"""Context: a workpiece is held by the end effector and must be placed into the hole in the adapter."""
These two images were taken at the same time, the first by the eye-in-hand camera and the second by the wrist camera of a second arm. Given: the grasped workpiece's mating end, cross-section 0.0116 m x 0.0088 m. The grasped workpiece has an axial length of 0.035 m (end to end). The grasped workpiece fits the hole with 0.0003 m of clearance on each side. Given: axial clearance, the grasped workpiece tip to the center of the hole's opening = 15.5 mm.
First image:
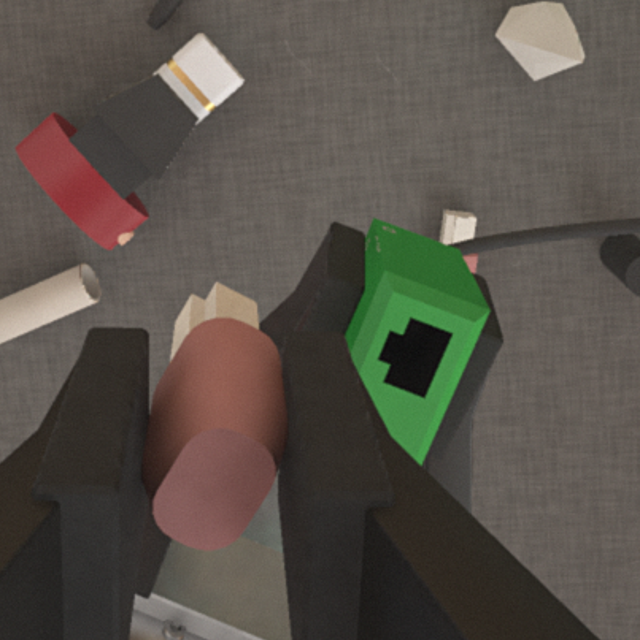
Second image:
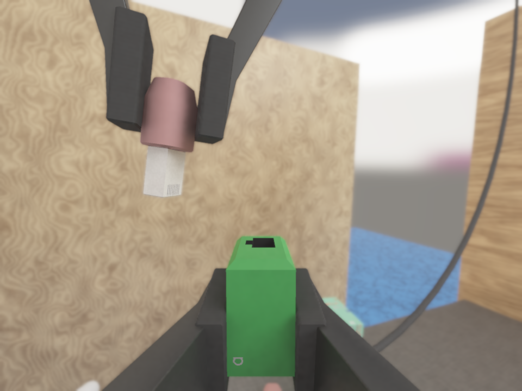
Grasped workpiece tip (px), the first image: (217, 323)
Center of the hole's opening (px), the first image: (417, 358)
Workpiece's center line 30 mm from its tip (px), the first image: (214, 459)
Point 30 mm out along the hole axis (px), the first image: (446, 473)
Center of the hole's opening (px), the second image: (263, 242)
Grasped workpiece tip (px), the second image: (163, 195)
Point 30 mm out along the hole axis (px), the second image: (263, 149)
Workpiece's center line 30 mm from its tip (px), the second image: (173, 101)
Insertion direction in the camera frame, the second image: [0.00, 1.00, 0.08]
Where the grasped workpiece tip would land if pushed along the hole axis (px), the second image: (164, 242)
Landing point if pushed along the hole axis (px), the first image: (230, 283)
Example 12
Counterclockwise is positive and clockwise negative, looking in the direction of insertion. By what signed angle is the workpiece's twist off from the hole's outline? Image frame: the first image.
-10°
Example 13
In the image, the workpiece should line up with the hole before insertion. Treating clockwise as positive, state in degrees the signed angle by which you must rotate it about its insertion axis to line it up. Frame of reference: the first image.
-10°
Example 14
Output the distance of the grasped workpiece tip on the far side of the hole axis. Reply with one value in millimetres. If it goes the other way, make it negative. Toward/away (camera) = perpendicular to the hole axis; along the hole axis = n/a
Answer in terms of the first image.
-11.5
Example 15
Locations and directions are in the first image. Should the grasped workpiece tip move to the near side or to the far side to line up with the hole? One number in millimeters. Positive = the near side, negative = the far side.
-11.5
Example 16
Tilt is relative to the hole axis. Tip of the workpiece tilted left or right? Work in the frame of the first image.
Left
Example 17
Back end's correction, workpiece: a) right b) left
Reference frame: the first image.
b
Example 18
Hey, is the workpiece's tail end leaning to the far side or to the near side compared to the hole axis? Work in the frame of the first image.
Far side
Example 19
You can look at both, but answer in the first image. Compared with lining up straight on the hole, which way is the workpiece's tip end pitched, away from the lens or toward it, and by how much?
Toward the lens, 3°
